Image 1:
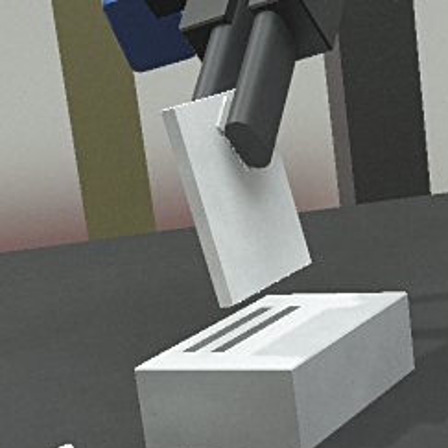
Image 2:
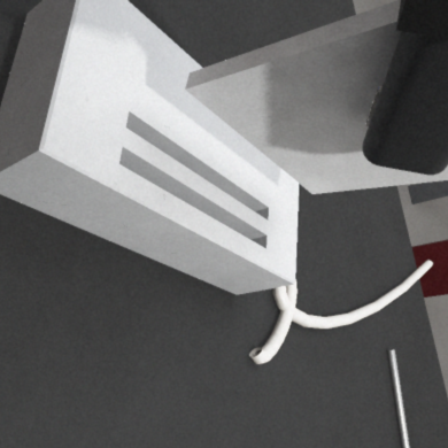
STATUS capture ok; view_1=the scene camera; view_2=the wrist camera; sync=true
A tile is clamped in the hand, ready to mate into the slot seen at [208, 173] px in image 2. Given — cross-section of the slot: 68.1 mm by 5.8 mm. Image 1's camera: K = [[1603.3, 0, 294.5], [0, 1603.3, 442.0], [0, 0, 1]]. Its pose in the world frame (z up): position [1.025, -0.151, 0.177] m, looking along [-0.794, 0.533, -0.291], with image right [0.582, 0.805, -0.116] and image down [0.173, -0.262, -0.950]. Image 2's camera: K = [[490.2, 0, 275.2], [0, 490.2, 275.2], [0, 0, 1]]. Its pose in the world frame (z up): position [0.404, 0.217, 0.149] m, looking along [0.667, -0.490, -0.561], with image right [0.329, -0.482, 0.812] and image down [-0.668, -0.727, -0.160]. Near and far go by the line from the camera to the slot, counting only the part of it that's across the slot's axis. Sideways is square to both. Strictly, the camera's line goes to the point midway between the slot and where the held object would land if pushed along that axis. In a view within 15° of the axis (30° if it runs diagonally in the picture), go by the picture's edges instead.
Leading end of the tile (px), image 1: [268, 284]
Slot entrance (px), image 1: [258, 327]
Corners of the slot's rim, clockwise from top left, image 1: [210, 351], [289, 306], [302, 306], [224, 351]
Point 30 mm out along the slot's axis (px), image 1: [248, 249]
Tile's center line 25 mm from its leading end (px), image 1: [248, 219]
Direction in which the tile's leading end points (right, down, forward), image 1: [0.28, 0.94, 0.21]
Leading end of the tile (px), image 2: [259, 142]
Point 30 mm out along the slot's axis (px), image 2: [281, 146]
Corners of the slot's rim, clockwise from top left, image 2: [128, 110], [269, 207], [268, 220], [125, 127]
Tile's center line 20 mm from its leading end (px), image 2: [310, 133]
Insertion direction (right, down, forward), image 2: [-0.81, 0.16, 0.56]
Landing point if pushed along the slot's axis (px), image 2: [220, 158]
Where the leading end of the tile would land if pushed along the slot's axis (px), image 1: [273, 330]
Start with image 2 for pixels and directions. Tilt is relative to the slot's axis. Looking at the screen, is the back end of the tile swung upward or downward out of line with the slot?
downward
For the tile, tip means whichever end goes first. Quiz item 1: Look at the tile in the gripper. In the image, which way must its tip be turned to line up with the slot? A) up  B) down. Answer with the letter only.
B
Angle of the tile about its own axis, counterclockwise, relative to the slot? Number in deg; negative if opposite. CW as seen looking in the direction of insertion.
0
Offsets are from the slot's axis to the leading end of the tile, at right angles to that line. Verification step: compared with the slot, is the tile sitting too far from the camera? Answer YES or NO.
YES
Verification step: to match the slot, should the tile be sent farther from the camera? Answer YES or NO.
NO
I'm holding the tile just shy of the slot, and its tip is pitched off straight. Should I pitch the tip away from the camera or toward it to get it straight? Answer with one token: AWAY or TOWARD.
TOWARD
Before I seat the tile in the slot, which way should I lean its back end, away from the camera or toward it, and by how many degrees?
Away from the camera, by 7 degrees.
